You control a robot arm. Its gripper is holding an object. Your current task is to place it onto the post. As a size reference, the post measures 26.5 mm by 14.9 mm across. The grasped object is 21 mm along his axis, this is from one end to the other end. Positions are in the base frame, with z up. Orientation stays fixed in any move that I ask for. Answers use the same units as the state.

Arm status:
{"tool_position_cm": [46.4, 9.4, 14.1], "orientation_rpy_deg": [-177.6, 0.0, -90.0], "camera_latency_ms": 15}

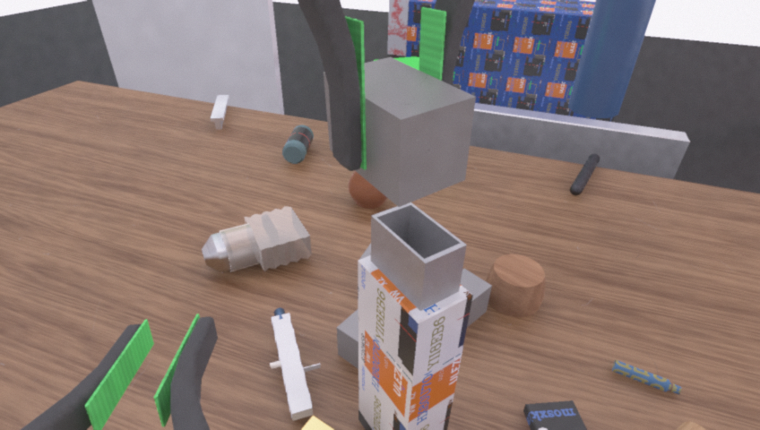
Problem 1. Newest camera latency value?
15 ms
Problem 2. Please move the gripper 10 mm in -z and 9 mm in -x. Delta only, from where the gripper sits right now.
[-0.9, 0.0, -1.0]
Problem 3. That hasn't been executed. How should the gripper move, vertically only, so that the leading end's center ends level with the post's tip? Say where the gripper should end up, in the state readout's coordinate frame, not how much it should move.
[46.4, 9.4, 11.5]
